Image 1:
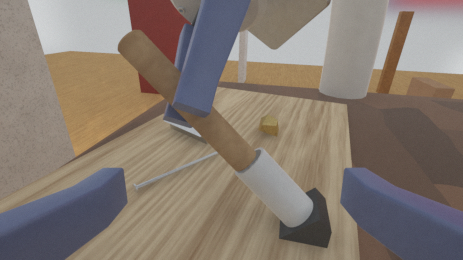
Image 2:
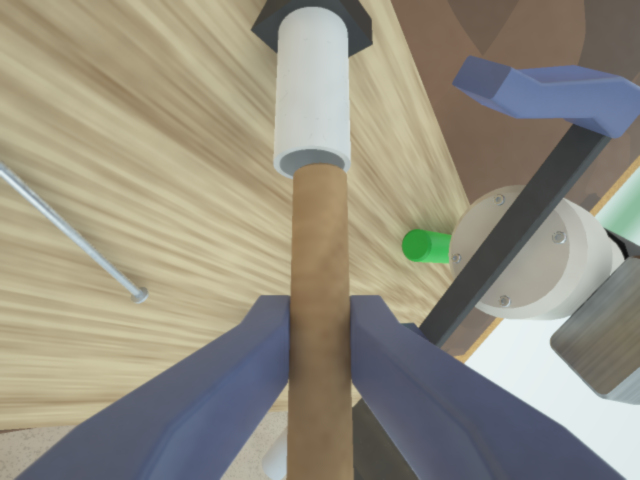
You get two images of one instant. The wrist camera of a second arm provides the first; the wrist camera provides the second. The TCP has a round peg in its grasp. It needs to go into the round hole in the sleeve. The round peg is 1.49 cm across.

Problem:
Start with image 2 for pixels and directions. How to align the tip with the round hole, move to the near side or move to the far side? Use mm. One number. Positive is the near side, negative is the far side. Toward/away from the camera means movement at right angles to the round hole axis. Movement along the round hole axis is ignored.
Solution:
+2.5

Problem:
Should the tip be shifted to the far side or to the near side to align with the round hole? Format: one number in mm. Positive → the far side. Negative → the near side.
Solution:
-2.5

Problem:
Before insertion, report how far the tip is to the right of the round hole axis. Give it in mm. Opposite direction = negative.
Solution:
+2.2
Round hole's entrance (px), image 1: x=248, y=160
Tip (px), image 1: x=246, y=162
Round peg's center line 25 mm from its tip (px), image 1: x=214, y=129
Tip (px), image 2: x=320, y=173
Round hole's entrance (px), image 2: x=312, y=165
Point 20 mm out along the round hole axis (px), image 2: x=311, y=236
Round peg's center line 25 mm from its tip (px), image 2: x=320, y=262
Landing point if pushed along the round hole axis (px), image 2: x=320, y=169
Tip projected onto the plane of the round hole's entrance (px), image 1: x=248, y=163

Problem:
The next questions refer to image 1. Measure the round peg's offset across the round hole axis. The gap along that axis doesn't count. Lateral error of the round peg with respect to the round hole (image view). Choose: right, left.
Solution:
Left
